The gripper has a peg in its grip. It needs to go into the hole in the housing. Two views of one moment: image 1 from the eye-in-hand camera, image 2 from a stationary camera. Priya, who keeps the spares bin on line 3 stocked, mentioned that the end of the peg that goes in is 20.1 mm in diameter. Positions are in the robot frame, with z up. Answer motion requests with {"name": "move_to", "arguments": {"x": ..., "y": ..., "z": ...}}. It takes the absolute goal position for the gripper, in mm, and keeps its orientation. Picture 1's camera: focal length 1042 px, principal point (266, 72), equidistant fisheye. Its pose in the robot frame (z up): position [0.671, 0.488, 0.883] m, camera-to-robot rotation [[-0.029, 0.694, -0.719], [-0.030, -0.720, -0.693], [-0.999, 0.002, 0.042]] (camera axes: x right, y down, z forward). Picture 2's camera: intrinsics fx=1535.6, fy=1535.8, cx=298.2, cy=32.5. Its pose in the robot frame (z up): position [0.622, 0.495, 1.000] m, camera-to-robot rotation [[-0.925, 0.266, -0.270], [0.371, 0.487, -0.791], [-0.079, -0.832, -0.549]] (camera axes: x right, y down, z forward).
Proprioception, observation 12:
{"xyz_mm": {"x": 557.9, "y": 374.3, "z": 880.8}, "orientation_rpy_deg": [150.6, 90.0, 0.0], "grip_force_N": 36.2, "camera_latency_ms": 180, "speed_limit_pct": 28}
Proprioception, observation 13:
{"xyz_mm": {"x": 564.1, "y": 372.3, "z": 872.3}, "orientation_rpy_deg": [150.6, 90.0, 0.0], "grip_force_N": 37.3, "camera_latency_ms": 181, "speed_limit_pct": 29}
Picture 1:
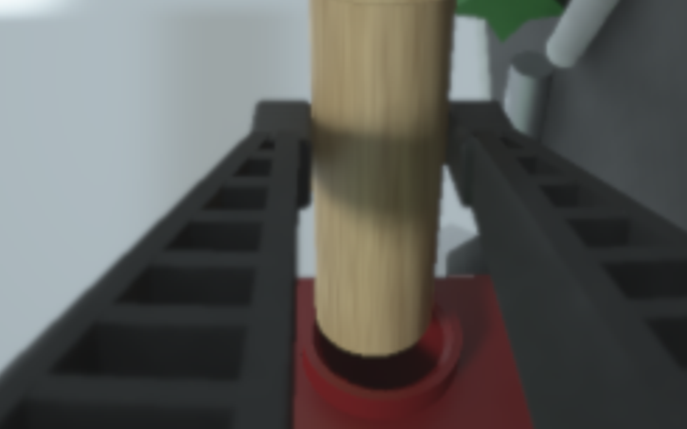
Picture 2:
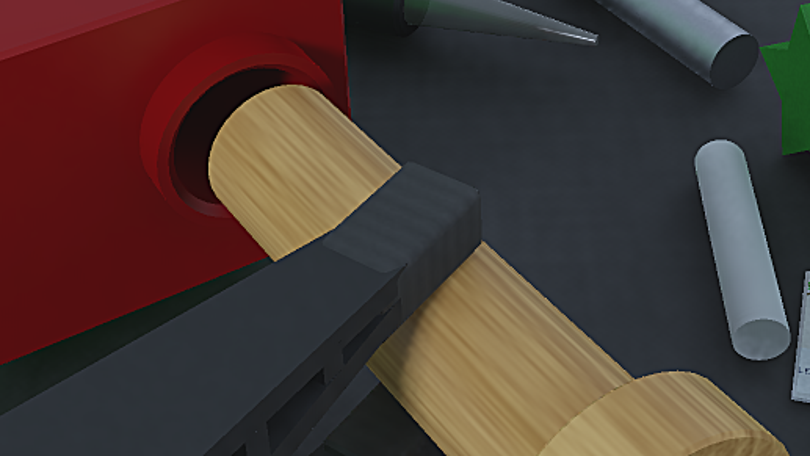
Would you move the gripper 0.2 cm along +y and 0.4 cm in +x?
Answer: {"name": "move_to", "arguments": {"x": 568.1, "y": 374.3, "z": 872.3}}
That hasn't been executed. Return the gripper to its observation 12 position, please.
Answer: {"name": "move_to", "arguments": {"x": 557.9, "y": 374.3, "z": 880.8}}
